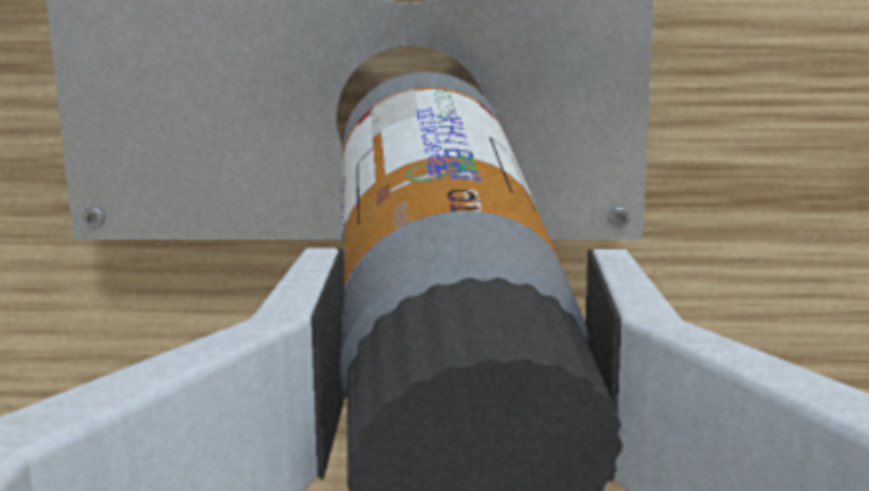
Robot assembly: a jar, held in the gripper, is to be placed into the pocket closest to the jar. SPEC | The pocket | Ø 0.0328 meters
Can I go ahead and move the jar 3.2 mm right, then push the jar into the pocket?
Not yet. That move goes the wrong way. Swing the jar's tail end 8.5° left and 12.4° up in the image, pivoting on its leading end. Shift the jar 3.2 mm left. Then slide it straight in.
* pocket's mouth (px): (411, 121)
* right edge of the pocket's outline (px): (487, 121)
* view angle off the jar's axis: 28.1°
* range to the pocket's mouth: 15.5 cm

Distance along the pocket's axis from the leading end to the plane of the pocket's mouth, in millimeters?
Can't tell exactly from nearly end-on: about 12 to 29 mm. A side view would help.
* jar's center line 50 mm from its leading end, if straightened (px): (398, 246)
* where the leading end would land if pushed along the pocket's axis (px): (426, 119)
